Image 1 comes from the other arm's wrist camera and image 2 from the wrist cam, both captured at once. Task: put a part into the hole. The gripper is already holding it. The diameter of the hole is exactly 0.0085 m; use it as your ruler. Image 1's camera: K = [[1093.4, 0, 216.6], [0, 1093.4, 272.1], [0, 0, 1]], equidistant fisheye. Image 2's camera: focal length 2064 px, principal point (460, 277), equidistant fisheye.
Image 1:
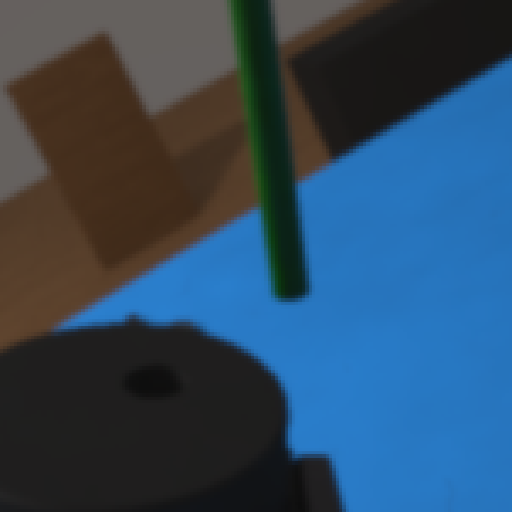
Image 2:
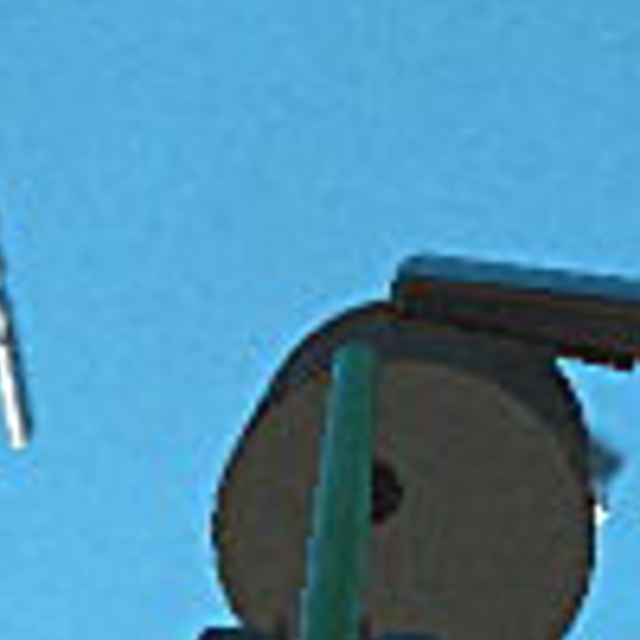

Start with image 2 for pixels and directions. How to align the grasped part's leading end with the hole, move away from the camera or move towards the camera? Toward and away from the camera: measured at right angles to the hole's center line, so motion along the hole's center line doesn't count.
Away
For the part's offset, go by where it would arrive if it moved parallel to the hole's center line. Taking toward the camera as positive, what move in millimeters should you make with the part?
-17.0 mm
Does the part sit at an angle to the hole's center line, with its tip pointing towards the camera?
Yes
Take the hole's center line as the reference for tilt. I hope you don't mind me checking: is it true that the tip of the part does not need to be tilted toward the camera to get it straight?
Yes
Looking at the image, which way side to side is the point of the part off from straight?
Left
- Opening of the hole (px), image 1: (155, 381)
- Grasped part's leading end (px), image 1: (291, 291)
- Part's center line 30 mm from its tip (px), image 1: (260, 70)
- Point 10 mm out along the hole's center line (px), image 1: (151, 313)
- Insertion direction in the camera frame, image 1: [0.02, 0.90, 0.43]
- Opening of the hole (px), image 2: (365, 492)
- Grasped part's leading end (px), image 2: (357, 363)
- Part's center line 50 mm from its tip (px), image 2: (335, 581)
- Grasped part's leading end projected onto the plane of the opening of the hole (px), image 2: (366, 340)
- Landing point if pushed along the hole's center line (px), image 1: (290, 368)
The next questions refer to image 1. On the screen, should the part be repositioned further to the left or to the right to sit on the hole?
It should be repositioned further to the left.
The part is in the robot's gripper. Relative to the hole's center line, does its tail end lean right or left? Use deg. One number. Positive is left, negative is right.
8
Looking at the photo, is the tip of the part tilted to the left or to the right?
To the right.
